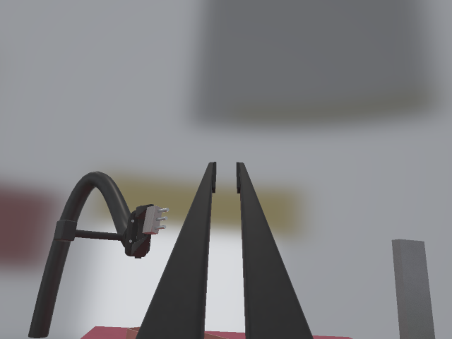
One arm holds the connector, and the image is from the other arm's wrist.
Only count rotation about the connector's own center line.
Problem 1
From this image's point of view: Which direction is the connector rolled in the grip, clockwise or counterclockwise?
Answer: Clockwise
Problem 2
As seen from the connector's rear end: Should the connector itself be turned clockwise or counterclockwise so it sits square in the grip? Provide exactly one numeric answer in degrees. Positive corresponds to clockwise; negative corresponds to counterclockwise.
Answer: 6.6
